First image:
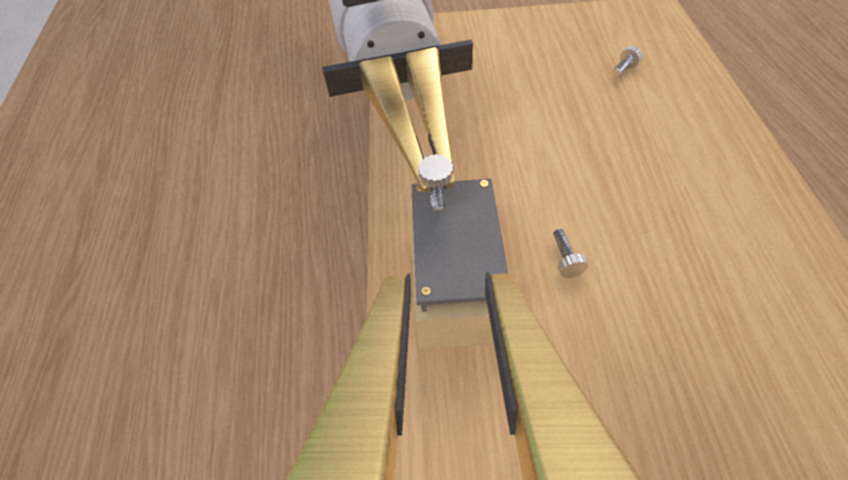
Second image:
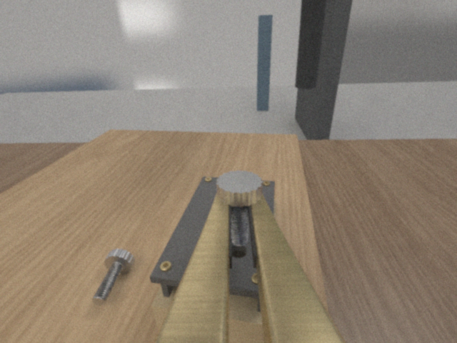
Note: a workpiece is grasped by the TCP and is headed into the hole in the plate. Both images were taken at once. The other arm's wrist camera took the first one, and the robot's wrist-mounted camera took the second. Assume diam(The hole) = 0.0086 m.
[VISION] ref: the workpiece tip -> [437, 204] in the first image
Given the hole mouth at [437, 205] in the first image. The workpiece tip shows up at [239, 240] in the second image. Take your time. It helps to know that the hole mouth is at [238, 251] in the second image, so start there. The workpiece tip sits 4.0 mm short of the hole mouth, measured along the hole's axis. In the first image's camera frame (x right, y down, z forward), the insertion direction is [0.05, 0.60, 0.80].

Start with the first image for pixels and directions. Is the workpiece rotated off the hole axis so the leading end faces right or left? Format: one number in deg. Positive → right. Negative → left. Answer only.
0
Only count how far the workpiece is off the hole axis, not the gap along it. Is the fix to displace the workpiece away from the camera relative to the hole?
Yes
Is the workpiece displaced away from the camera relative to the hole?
No
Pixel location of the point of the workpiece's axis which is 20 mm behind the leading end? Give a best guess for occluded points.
[436, 182]
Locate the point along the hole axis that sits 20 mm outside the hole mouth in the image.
[436, 182]
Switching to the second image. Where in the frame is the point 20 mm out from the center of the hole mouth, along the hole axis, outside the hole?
[237, 217]
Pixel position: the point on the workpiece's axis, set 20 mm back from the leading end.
[239, 205]
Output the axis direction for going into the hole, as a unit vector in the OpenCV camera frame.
[0.04, 0.88, 0.48]
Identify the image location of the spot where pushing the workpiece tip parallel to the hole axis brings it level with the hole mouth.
[239, 246]
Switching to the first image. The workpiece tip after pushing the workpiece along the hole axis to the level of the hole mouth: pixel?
[437, 208]
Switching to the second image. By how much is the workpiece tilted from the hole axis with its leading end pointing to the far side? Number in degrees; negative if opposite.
-2
